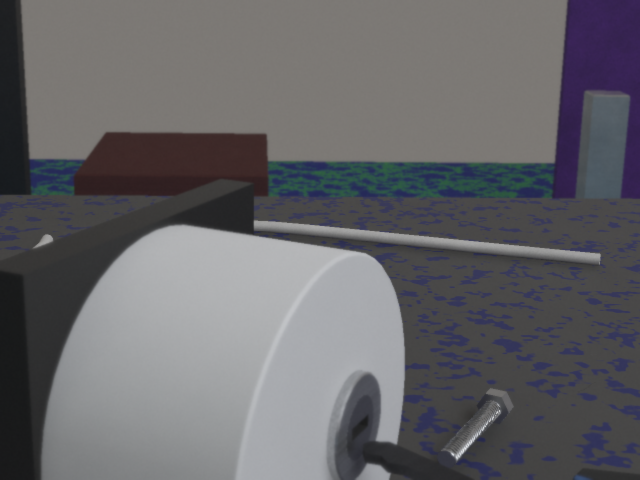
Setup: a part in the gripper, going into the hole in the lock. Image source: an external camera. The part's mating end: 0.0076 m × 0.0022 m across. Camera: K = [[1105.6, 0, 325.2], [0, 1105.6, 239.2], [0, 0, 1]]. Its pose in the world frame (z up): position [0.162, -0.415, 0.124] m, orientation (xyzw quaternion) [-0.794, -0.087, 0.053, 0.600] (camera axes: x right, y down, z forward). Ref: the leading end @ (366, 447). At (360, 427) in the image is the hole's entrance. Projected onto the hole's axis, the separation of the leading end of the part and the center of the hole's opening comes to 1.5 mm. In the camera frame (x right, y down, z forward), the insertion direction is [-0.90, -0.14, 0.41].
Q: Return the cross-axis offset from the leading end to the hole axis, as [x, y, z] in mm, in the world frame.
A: [0.0, -0.2, 4.2]

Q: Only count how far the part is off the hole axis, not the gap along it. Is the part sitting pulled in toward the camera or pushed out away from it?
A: Pushed out away from the camera, 2 mm.

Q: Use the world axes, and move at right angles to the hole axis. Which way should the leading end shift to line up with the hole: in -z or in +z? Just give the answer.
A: +z

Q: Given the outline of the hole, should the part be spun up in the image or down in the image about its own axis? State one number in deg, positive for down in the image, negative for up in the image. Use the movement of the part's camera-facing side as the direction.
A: 0

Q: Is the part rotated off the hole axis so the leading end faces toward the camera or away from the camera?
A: away

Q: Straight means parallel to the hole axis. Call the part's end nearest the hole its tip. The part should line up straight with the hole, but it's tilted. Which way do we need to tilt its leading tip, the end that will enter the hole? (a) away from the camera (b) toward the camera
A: b

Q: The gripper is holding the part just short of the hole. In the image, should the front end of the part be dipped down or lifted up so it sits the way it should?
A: down

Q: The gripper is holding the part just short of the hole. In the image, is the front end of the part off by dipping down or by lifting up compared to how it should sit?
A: up

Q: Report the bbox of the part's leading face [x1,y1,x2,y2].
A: [362, 440, 370, 454]

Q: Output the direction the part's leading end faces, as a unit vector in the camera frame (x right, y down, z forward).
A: [-0.70, -0.21, 0.68]

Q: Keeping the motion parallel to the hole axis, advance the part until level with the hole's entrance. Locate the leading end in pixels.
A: (359, 445)

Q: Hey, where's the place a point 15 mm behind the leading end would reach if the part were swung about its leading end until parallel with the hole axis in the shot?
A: (435, 463)

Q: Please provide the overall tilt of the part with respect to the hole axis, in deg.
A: 20°
